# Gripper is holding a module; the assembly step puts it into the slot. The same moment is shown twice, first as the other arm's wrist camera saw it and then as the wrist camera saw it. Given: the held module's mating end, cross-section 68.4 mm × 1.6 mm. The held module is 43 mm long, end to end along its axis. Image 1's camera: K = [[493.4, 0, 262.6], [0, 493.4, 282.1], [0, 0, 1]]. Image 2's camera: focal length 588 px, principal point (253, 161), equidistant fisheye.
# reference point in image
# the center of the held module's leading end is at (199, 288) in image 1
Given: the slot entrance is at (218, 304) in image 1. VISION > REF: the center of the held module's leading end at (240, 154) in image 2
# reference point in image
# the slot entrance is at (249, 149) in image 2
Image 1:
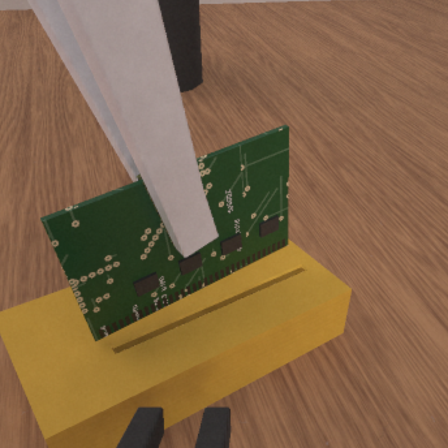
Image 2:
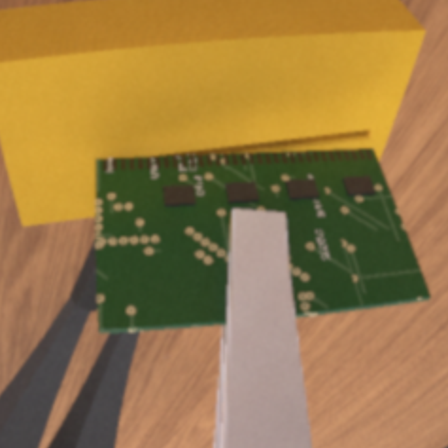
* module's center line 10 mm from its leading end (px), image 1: (194, 264)
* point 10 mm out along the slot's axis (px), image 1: (218, 279)
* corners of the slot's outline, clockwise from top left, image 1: (115, 345), (299, 266), (304, 269), (118, 350)
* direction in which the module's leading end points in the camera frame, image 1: [0.03, 0.70, 0.71]
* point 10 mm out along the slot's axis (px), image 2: (260, 178)
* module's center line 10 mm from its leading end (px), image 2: (247, 187)
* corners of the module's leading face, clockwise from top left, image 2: (101, 157), (368, 147), (366, 151), (101, 162)
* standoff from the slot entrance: 5.5 mm
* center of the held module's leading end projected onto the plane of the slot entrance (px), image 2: (234, 138)
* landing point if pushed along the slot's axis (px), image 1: (200, 301)
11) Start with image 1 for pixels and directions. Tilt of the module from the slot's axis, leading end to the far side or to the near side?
far side
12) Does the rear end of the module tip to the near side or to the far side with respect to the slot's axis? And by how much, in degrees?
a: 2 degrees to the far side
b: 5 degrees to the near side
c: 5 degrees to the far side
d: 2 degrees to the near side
b
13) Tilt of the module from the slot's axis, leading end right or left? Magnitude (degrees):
4 degrees right
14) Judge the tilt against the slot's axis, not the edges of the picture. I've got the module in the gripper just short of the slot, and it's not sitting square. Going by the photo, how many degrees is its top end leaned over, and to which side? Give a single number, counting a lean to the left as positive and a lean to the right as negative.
4°
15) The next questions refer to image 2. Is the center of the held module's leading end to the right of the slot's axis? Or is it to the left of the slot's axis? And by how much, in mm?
2.6 mm left
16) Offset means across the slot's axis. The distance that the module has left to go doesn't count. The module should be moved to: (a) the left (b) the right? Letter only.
b
